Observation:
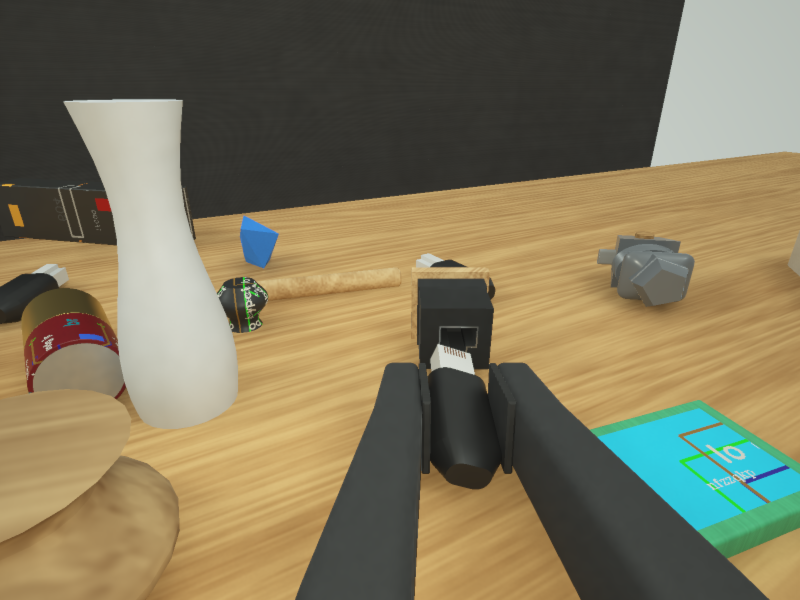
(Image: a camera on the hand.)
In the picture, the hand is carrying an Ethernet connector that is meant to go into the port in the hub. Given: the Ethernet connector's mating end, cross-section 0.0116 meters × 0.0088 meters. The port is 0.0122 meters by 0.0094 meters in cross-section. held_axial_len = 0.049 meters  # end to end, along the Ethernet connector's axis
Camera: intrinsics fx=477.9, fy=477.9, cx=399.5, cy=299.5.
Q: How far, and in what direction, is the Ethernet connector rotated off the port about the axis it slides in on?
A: 20 degrees clockwise
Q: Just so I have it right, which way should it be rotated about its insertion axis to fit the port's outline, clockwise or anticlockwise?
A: Anticlockwise
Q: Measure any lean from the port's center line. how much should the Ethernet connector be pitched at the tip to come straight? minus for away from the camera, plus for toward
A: -6°
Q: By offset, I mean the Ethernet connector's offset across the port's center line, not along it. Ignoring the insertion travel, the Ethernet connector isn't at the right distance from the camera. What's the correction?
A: Bring it closer to the camera.
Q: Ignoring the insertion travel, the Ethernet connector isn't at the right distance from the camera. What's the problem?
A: It's too far from the camera.
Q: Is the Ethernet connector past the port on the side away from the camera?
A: Yes
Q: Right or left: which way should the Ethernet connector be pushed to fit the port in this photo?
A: It should be pushed to the right.
